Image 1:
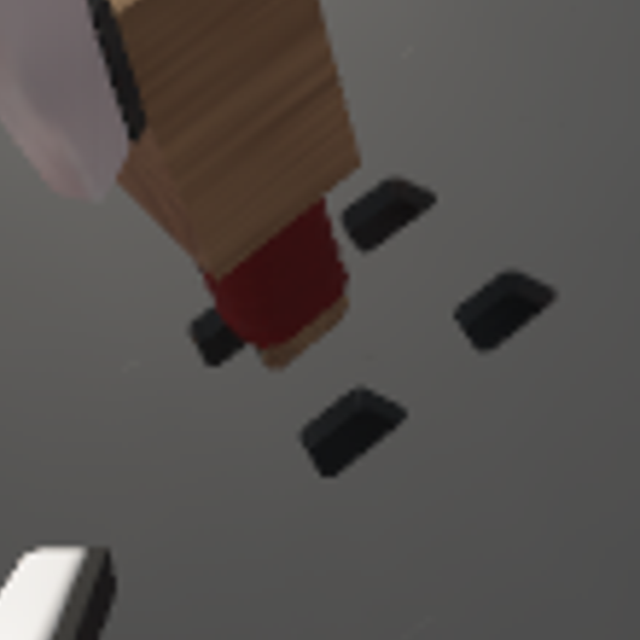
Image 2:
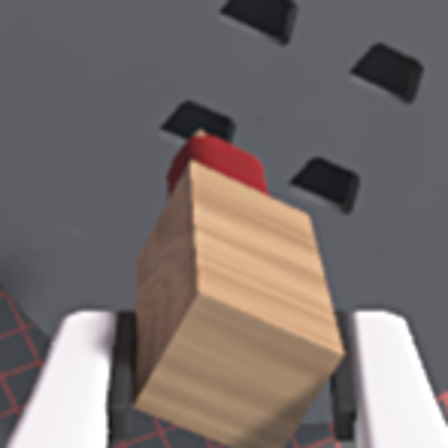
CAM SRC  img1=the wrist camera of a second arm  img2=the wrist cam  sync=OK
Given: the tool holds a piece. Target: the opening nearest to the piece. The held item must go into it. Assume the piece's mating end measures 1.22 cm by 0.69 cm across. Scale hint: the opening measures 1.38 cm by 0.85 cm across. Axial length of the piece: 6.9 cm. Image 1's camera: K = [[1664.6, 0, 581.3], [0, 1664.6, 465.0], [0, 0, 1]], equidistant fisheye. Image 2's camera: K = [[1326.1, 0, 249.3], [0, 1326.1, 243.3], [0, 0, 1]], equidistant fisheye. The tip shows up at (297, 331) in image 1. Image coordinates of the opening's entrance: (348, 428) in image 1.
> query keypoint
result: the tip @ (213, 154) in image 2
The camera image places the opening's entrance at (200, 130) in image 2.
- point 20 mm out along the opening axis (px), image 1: (324, 333)
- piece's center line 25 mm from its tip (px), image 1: (250, 208)
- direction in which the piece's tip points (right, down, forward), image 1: [0.04, 0.43, 0.90]
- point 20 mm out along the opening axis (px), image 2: (217, 172)
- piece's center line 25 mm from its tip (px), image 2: (220, 219)
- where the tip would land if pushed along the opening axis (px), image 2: (196, 113)
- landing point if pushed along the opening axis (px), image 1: (323, 425)
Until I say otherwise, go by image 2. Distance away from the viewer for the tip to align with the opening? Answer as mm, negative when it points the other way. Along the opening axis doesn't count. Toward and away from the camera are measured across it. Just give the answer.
3.2
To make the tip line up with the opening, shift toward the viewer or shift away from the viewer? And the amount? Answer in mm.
3.2 mm away
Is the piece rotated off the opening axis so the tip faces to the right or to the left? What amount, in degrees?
6° right
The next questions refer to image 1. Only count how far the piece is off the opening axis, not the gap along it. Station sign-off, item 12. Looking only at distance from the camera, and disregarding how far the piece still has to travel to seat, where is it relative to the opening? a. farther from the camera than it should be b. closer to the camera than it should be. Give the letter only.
a
